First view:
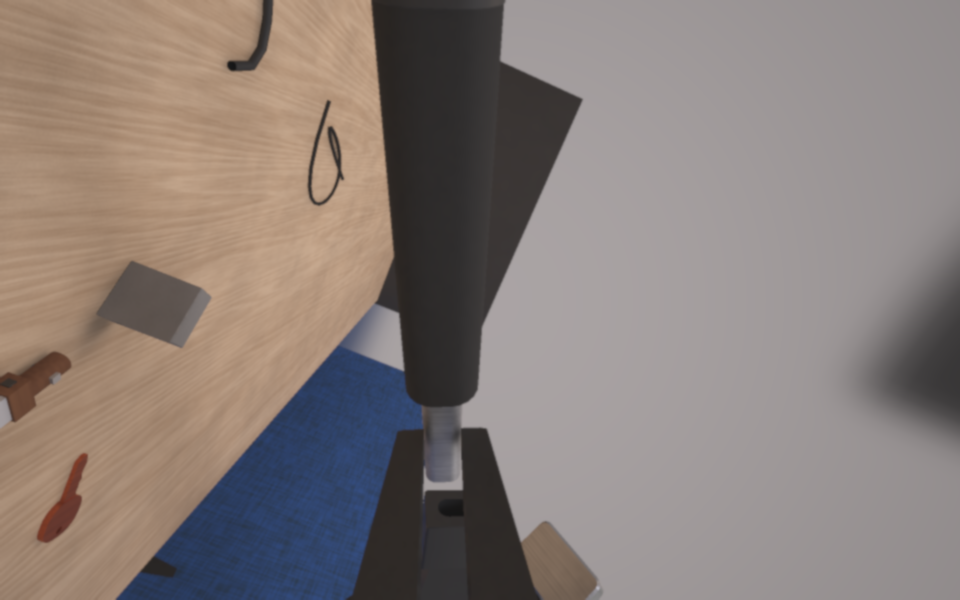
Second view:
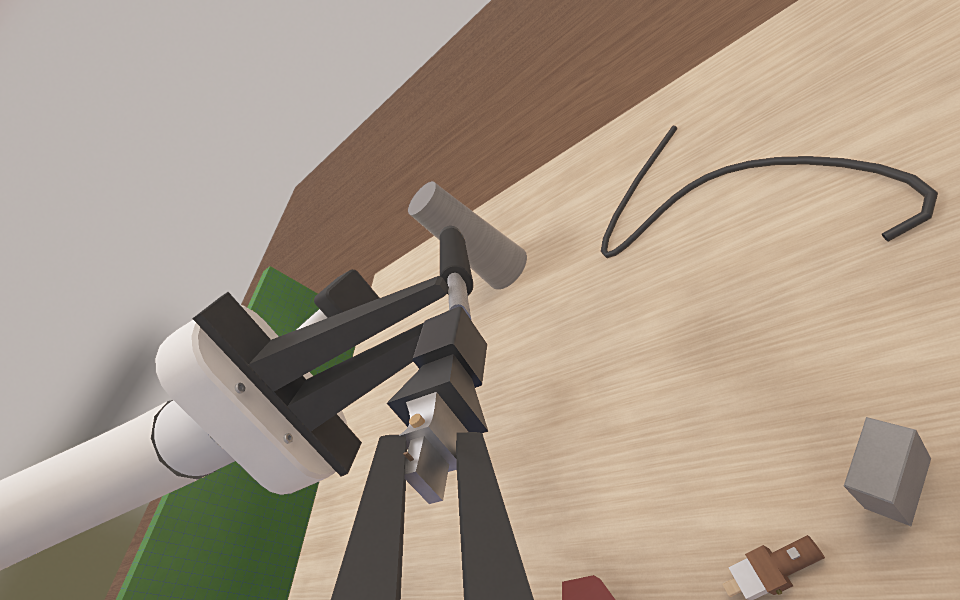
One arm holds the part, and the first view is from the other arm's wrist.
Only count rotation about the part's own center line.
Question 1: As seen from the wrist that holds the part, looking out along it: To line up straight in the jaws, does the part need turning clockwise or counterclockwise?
clockwise
